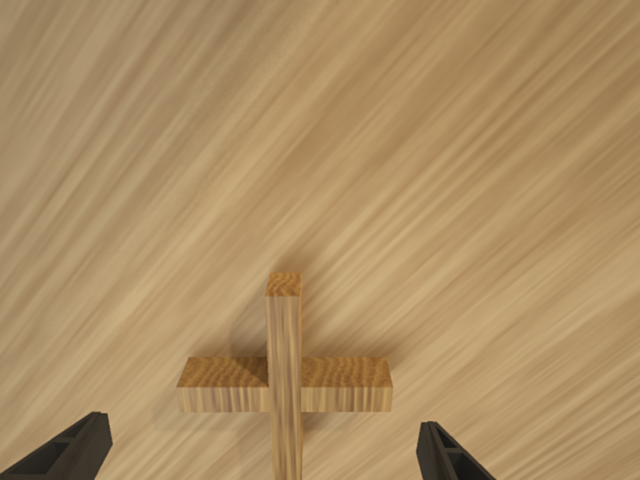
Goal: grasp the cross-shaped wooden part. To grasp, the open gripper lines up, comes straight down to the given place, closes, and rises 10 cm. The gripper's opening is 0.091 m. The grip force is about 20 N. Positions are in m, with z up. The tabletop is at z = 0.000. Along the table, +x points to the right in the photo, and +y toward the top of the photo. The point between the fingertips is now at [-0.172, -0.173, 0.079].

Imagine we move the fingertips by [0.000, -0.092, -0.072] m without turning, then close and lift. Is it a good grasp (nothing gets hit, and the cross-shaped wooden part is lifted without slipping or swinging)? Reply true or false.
true

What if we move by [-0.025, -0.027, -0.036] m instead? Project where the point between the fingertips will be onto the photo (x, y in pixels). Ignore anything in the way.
[216, 413]

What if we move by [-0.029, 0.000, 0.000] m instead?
[166, 433]
